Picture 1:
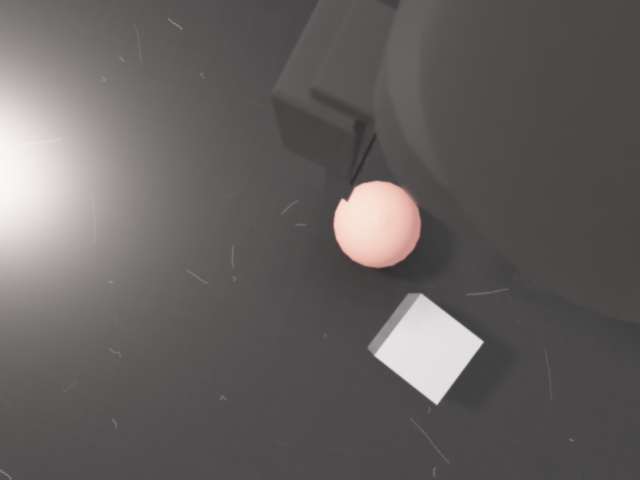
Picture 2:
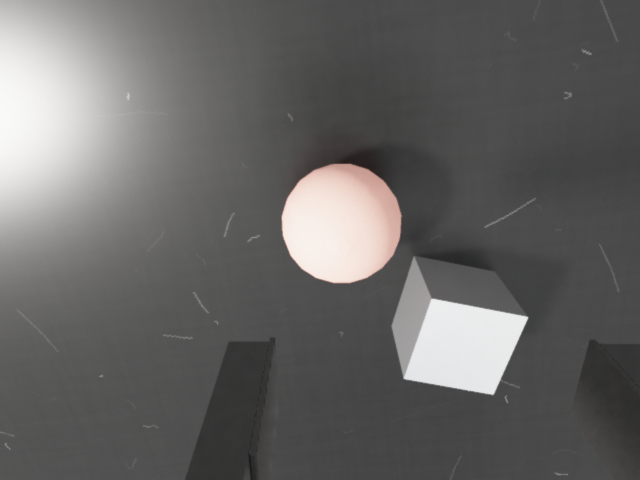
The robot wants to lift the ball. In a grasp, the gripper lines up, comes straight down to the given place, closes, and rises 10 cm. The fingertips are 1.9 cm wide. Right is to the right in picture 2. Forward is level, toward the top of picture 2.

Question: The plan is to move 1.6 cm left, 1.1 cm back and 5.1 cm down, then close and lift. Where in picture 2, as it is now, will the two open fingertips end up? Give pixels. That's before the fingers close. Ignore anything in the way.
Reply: (241, 295) and (438, 296)

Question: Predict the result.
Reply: The fingers miss it, and close on air.

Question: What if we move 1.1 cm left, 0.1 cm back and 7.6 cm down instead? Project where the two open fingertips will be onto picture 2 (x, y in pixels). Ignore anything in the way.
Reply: (266, 237) and (440, 238)

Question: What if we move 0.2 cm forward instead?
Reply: (277, 368) and (580, 370)

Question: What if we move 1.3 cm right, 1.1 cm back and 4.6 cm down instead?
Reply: (333, 304) and (538, 305)
